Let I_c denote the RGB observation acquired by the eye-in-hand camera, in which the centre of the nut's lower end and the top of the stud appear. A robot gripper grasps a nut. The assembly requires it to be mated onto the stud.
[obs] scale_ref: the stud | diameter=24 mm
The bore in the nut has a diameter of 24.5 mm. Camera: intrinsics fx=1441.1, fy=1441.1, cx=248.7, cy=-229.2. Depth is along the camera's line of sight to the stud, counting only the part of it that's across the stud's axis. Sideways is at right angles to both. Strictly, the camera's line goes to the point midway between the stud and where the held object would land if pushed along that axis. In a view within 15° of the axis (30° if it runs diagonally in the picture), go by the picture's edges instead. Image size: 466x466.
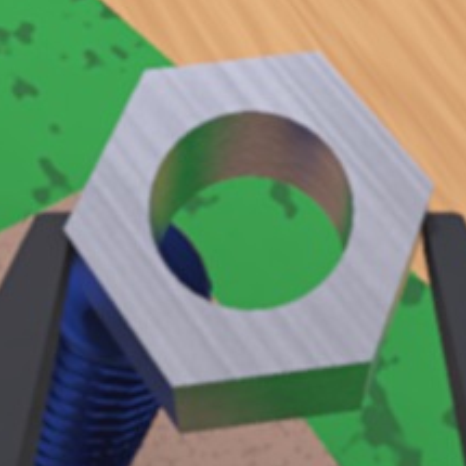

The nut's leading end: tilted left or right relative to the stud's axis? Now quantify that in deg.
Right, 10 degrees

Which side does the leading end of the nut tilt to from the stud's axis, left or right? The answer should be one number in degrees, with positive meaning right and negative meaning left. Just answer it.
+10

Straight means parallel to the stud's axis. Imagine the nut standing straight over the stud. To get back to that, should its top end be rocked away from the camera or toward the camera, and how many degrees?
Away from the camera, 17 degrees.

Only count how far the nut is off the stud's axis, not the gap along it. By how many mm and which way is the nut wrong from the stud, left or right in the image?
13.7 mm right

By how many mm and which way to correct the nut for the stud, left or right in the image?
13.7 mm left
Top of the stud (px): (128, 278)
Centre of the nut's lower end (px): (250, 266)
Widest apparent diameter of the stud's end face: 164 px
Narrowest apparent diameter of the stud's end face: 145 px
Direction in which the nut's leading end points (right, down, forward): [0.00, 0.62, 0.78]
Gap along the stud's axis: 9.1 mm
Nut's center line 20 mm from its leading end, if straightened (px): (297, 180)
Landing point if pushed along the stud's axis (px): (231, 302)
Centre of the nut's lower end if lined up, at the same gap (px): (144, 242)
